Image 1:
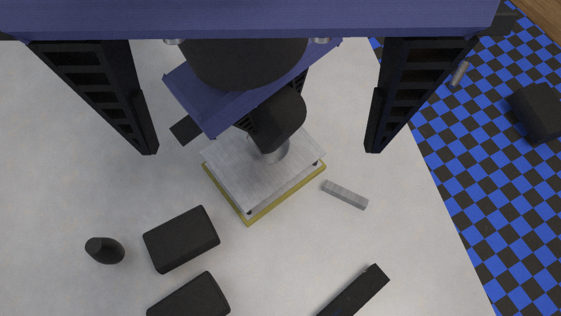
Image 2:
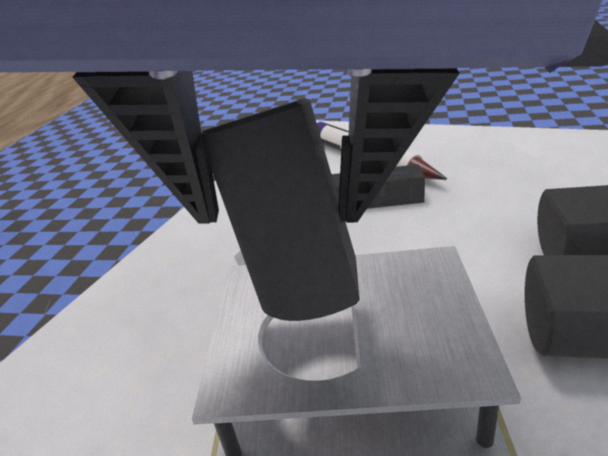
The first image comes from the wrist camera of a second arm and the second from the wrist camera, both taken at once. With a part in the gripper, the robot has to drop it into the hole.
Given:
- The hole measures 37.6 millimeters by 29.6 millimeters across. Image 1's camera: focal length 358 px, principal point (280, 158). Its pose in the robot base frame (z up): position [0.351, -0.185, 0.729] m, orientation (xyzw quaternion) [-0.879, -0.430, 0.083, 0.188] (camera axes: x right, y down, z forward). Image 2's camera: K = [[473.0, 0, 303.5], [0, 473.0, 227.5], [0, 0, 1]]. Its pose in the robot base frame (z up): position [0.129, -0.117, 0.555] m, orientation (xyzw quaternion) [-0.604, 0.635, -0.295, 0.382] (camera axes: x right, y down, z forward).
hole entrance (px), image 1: (267, 143)
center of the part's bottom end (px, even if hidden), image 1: (261, 133)
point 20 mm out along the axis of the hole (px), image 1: (267, 133)
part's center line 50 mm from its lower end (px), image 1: (281, 108)
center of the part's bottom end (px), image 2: (323, 289)
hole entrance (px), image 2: (319, 330)
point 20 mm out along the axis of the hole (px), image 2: (311, 281)
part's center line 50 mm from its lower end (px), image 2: (269, 120)
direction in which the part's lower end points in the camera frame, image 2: [0.29, 0.92, 0.26]
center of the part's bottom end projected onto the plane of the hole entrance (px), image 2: (329, 336)
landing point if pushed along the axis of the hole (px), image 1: (262, 143)

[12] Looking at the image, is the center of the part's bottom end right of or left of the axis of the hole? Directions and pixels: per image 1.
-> left

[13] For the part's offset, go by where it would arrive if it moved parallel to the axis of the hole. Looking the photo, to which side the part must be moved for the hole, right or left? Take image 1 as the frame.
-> Right

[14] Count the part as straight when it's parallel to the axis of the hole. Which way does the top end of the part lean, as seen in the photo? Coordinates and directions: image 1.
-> Right

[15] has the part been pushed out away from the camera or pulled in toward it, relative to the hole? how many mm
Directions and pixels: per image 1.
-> pushed out away from the camera, 0.7 mm

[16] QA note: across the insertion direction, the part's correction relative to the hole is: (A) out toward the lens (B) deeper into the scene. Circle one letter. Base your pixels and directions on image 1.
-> A

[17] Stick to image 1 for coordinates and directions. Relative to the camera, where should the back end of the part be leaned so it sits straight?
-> Away from the camera

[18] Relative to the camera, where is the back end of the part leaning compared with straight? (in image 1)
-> Toward the camera

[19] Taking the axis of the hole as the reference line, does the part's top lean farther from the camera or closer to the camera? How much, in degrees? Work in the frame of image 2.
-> farther, 16.9 degrees

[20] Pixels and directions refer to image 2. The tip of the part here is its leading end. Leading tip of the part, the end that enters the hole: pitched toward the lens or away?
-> Toward the lens

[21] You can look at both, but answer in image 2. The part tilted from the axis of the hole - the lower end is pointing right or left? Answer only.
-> right

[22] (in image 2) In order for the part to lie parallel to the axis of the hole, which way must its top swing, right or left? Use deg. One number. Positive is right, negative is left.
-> 8.8
